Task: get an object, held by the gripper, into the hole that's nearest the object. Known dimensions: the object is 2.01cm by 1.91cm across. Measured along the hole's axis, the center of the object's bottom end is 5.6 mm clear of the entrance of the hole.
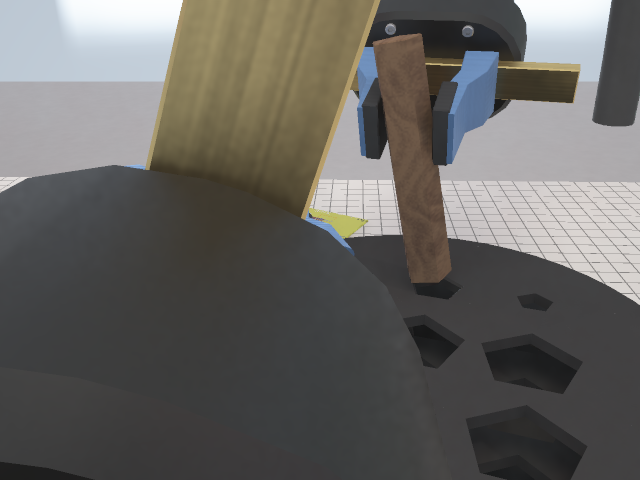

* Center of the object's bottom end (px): (428, 274)
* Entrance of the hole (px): (435, 286)
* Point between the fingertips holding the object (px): (405, 136)
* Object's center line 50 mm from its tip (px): (413, 170)
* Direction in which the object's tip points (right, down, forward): [0.19, 0.91, 0.37]
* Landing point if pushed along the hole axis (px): (427, 285)
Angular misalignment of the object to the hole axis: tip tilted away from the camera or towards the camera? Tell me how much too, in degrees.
Towards, 1°
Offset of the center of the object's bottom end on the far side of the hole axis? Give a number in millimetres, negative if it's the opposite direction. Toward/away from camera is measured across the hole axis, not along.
0
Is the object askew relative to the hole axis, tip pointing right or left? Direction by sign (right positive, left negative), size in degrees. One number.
11
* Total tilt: 11°
